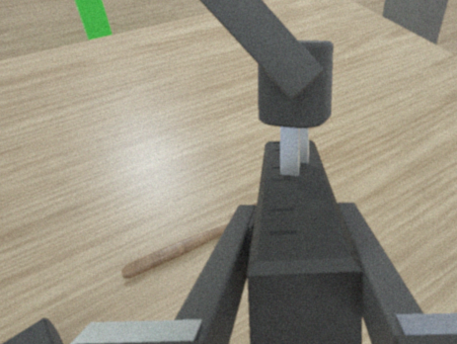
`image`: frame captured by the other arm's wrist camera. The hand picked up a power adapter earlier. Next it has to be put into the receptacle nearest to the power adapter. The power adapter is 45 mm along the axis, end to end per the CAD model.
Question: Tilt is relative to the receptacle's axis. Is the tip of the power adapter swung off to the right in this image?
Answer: No.
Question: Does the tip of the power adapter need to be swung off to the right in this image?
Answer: Yes.
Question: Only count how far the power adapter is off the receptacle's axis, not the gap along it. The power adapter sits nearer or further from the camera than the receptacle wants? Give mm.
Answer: Further, 3.1 mm.
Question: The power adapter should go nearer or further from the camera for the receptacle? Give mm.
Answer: Nearer, 3.1 mm.
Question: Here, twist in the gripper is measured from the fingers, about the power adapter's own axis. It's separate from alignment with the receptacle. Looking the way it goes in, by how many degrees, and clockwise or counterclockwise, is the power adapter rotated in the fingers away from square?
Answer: It's rotated 19.0° clockwise away from square.
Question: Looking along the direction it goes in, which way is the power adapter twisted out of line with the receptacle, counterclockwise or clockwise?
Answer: It's twisted 19.0° clockwise out of line.
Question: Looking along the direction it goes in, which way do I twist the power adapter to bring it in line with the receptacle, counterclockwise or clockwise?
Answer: Twist it 19.0° counterclockwise.
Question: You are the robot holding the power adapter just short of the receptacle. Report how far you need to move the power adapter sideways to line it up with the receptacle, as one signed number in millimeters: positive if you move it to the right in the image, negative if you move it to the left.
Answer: -4.9 mm
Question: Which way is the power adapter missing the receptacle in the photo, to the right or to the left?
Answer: It's missing it to the right.
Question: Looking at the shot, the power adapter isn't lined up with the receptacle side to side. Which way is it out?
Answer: Right
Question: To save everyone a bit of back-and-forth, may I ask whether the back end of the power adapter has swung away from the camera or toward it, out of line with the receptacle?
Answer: Toward
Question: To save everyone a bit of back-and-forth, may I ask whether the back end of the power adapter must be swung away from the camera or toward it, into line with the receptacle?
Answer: Away
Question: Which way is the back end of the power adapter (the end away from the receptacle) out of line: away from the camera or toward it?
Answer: Toward it
